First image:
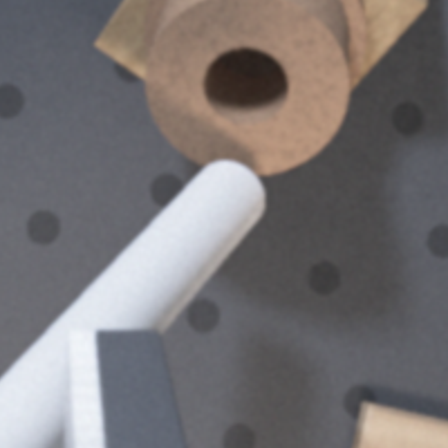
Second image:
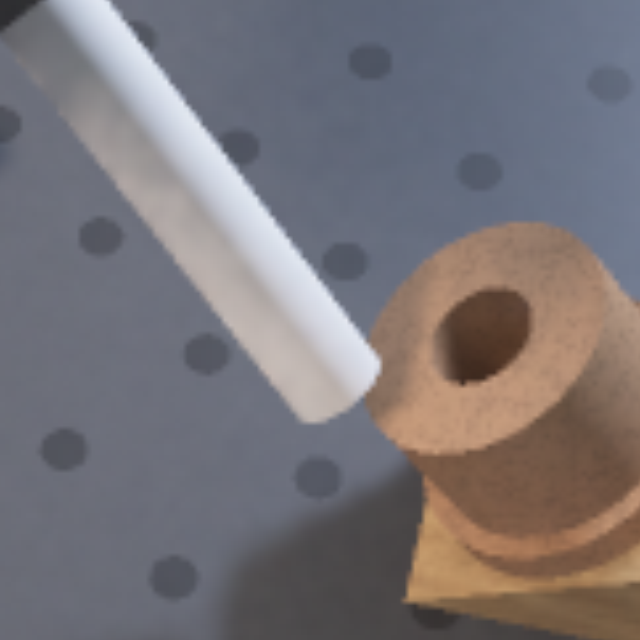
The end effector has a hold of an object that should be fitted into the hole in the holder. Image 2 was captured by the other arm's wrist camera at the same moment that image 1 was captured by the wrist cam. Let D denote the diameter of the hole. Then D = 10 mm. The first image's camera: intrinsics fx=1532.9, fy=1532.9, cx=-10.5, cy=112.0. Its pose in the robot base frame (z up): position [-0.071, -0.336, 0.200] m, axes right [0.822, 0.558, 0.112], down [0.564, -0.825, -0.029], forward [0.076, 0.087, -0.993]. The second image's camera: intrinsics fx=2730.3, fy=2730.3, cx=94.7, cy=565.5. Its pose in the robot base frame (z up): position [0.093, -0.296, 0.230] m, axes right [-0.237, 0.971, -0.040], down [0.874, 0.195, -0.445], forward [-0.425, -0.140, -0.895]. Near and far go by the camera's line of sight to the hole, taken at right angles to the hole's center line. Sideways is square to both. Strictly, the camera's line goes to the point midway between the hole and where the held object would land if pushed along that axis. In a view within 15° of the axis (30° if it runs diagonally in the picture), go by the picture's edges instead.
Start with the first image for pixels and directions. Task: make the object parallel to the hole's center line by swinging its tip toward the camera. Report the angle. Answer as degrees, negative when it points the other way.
1

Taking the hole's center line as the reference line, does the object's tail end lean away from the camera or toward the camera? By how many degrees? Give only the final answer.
Toward, 1°

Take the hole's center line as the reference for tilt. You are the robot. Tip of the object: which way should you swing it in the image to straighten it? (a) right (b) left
b

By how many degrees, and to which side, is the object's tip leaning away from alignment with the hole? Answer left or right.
17 degrees, right

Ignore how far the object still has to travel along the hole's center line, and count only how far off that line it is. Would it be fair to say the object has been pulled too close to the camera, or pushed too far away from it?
pushed

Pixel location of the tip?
(230, 194)

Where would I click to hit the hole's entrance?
(245, 86)

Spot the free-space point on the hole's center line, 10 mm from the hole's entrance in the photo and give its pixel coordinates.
(240, 123)

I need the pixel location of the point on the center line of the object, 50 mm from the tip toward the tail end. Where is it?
(37, 408)

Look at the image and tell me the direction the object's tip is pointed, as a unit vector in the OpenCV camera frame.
[0.48, -0.36, 0.80]

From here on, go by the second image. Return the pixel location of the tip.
(337, 387)

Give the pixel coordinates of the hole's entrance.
(480, 335)

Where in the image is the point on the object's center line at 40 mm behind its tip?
(70, 40)

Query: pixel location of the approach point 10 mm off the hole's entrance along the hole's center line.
(425, 272)

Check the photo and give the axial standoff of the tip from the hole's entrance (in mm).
4.0 mm

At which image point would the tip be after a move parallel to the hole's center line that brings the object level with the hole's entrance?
(360, 410)

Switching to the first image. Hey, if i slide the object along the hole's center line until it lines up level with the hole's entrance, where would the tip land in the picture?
(232, 179)
